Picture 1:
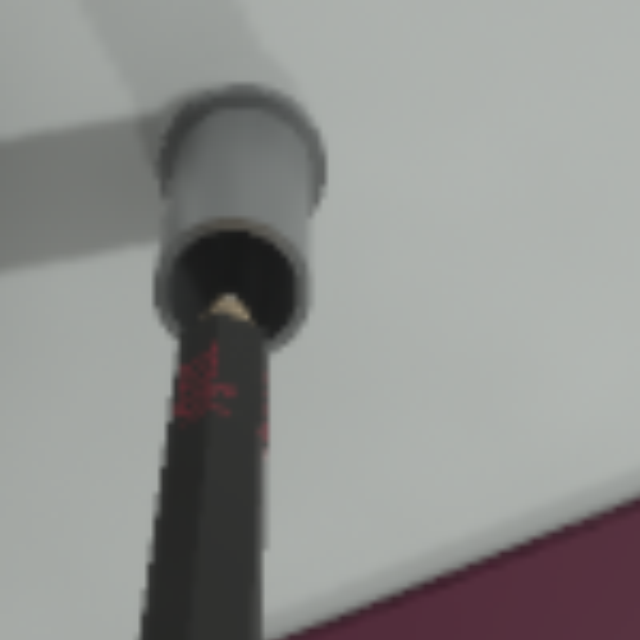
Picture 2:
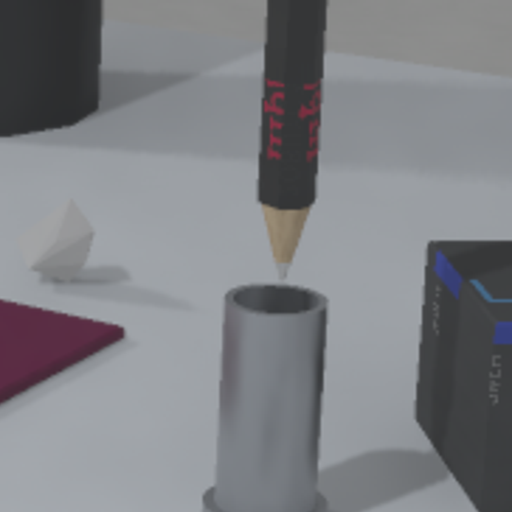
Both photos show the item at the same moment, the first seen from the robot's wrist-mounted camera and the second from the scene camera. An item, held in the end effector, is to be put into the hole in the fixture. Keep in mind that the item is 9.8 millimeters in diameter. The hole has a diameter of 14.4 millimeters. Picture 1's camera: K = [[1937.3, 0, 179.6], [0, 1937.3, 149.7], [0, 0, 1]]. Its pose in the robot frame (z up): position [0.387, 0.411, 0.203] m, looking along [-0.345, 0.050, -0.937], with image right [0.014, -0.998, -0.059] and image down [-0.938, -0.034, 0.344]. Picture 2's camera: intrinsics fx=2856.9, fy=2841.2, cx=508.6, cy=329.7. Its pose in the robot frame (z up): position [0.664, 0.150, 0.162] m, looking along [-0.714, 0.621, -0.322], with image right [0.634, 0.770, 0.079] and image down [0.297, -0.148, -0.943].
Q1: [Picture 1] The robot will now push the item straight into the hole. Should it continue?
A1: Yes. It's lined up and straight, so push it straight in.
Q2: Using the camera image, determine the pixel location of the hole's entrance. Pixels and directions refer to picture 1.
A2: (232, 291)
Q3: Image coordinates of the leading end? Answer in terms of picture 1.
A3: (229, 297)
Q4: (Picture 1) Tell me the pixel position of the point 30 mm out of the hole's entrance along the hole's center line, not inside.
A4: (221, 422)
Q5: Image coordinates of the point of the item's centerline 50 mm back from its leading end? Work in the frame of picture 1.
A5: (208, 549)
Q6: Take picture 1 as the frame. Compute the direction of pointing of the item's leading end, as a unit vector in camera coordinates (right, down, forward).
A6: [0.06, -0.34, 0.94]
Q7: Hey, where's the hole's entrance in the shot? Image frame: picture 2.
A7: (276, 299)
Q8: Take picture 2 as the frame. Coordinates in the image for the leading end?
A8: (282, 279)
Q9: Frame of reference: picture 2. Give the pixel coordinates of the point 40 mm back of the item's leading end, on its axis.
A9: (295, 44)
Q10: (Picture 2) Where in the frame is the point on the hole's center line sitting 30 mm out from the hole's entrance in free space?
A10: (286, 125)
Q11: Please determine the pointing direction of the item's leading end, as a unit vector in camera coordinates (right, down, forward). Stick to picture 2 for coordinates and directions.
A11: [-0.08, 0.94, 0.32]
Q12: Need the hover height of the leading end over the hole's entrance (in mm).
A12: 3.8 mm
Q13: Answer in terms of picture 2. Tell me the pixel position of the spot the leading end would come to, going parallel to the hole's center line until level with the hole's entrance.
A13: (280, 301)
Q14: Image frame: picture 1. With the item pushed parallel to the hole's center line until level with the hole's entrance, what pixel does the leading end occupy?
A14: (230, 282)
